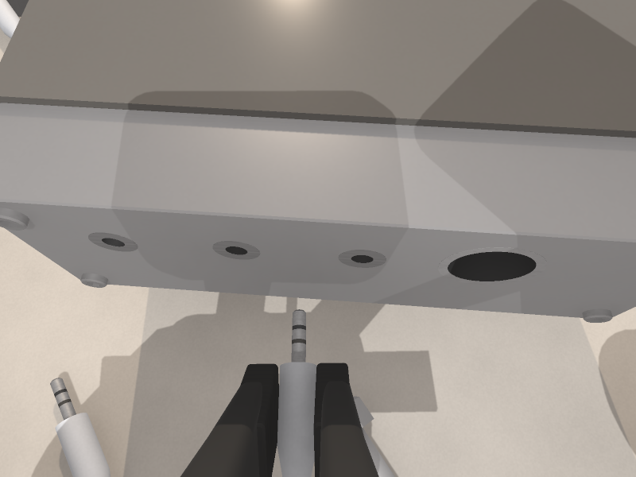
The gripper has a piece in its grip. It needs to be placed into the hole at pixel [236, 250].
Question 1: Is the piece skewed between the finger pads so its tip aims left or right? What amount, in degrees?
0.0°
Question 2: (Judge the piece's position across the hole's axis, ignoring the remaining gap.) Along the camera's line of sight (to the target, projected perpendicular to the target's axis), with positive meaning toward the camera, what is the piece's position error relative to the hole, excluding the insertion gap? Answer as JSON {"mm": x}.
{"mm": -32.2}
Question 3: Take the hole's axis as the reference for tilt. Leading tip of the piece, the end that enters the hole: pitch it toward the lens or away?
Toward the lens
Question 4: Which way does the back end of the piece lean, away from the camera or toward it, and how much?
Toward the camera, 5.2 degrees.
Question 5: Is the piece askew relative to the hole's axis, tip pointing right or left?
left
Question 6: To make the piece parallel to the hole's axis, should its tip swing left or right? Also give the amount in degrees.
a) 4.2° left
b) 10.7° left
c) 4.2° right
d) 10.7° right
c
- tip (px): [299, 311]
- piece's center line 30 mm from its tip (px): [297, 438]
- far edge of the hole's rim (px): [236, 254]
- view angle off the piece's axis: 70.2°
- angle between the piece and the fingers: 50.0°
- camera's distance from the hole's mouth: 9.2 cm
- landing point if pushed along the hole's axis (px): [300, 304]
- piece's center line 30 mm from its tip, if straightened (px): [286, 438]
